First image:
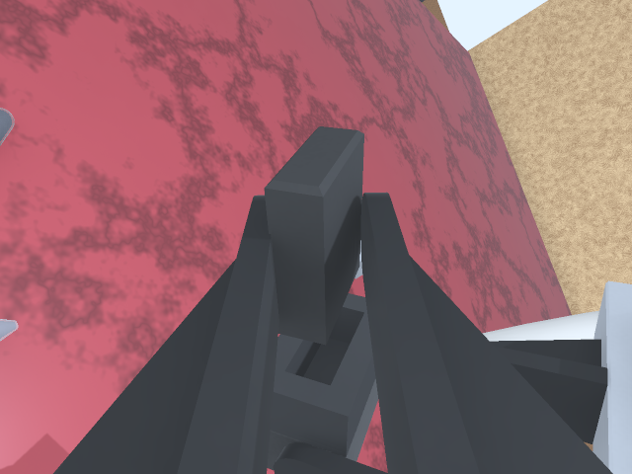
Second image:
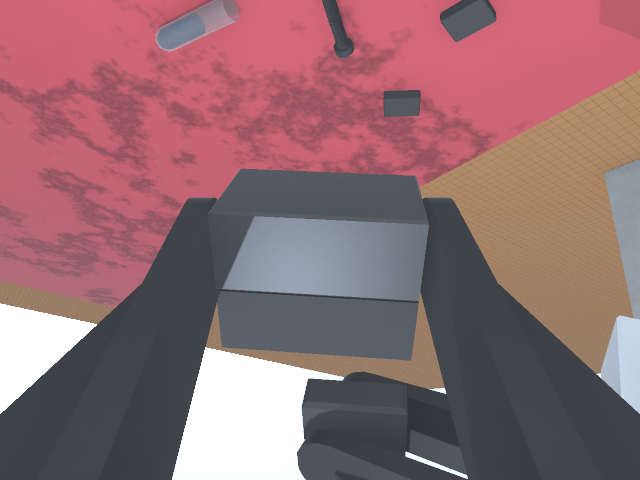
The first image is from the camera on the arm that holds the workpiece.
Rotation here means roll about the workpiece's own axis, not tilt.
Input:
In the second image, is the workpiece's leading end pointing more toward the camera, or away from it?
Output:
Toward
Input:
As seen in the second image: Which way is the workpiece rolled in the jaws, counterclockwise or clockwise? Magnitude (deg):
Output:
19.2° counterclockwise
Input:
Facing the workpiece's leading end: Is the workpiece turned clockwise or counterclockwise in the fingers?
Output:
Counterclockwise
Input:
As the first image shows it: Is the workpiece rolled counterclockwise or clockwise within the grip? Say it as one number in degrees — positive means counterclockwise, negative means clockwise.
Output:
-19.2
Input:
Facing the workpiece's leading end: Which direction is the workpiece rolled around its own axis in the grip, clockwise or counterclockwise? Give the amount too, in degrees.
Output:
19.2° counterclockwise
